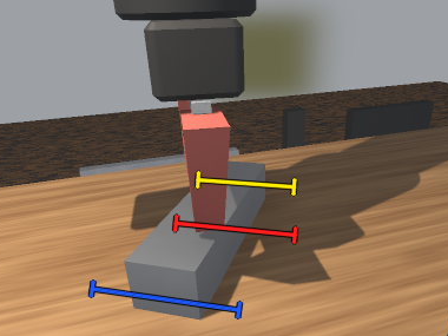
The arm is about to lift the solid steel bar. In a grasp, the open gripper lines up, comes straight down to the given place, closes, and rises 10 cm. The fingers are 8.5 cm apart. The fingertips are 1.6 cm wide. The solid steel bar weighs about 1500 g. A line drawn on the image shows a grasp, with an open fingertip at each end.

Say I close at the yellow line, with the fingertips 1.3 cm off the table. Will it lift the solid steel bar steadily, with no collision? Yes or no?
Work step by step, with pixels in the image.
Open fingertips: (198, 179) and (294, 187)
Way in: clear.
The fingers overlap it by 1.9 cm from their tips.
Width at the pads: 3.9 cm
Once gripped, the pads press on it head-on.
Weight: about 1500 g
Center of mass: (212, 222), 7.6 cm horizontally from the middle of where it's gripped
That's more twist than the pads can resist.
Answer: No
